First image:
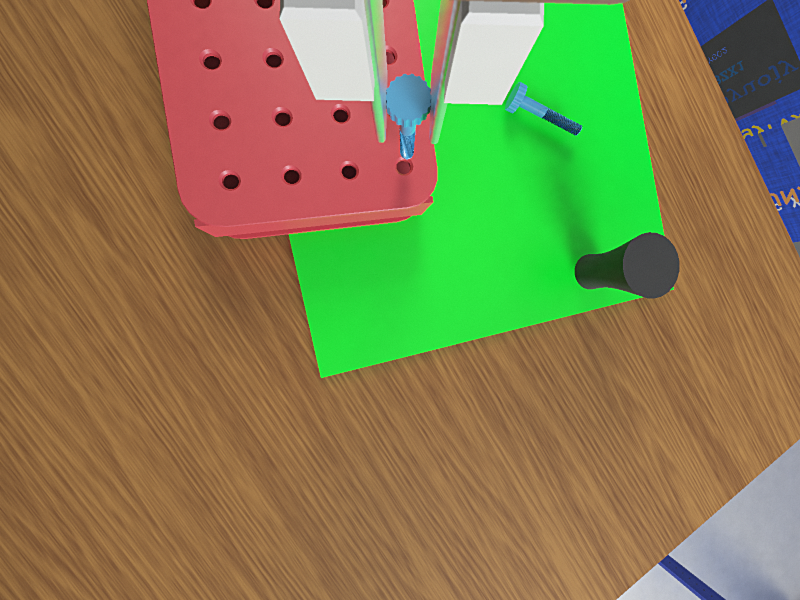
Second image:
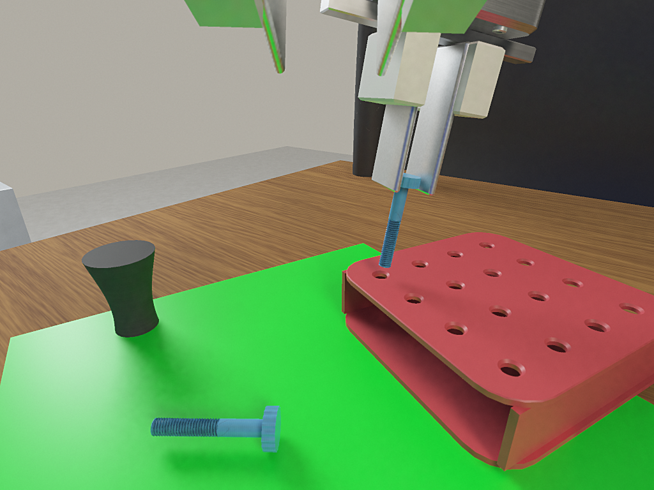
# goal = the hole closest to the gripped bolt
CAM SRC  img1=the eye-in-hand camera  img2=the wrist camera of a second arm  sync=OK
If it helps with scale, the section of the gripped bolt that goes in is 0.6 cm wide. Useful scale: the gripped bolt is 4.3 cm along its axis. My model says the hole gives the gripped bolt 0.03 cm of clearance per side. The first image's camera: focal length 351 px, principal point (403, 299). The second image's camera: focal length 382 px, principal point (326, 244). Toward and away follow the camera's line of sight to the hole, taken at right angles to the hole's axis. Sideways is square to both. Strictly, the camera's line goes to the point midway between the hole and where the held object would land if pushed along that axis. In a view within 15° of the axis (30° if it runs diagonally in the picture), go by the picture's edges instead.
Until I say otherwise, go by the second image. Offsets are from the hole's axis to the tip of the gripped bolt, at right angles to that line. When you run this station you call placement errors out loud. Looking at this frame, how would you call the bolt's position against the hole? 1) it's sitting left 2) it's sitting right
2
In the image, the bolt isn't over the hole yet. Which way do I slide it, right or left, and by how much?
Left, 1.5 mm
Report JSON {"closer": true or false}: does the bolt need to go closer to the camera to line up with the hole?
{"closer": false}
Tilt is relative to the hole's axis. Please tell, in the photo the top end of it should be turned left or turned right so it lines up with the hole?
left
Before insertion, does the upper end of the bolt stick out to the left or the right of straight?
right
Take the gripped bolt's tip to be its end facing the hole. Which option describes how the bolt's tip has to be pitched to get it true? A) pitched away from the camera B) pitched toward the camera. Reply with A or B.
A
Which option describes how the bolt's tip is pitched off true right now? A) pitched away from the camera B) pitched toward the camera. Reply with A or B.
B
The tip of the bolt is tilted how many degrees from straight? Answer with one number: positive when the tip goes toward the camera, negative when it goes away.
+6.1°
